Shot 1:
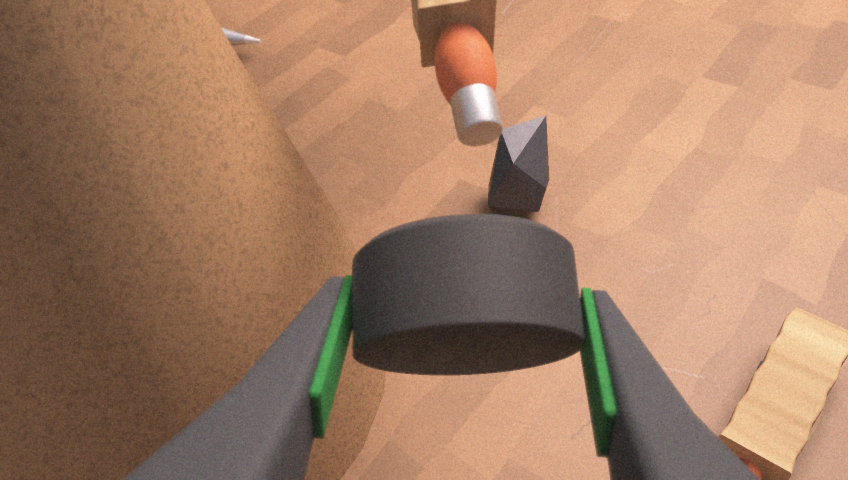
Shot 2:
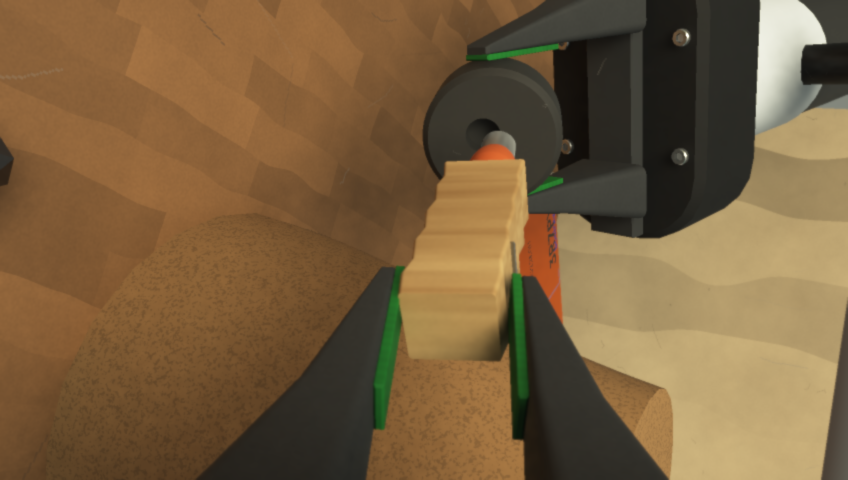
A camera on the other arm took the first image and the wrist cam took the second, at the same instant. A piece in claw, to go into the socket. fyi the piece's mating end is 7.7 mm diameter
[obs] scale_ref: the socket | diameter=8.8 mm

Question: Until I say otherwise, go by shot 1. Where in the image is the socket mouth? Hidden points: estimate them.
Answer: (469, 257)
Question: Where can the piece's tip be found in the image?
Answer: (480, 134)
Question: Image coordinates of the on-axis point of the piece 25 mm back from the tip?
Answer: (453, 18)
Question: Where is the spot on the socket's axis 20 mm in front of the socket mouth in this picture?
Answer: (462, 147)
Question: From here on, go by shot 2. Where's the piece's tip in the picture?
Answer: (498, 146)
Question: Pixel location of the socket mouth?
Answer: (483, 135)
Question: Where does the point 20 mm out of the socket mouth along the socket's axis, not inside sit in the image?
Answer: (476, 160)
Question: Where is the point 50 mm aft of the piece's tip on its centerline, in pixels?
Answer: (465, 272)
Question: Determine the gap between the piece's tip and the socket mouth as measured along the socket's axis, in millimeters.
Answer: 20 mm
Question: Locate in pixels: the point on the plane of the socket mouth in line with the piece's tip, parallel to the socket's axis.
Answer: (503, 122)
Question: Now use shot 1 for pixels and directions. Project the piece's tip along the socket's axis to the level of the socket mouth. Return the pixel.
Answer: (488, 245)
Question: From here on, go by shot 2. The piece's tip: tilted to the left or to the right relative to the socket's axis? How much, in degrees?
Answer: right, 2°
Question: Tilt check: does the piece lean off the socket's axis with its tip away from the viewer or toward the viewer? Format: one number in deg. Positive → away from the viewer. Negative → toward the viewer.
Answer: -8
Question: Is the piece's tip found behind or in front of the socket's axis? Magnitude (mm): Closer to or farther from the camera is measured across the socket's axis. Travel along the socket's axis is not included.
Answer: in front, 4 mm
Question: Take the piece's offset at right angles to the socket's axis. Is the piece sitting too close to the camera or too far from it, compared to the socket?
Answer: Too close
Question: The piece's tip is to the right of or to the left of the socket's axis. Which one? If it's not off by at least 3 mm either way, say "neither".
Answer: right
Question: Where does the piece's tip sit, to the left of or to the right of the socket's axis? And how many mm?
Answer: right, 4 mm
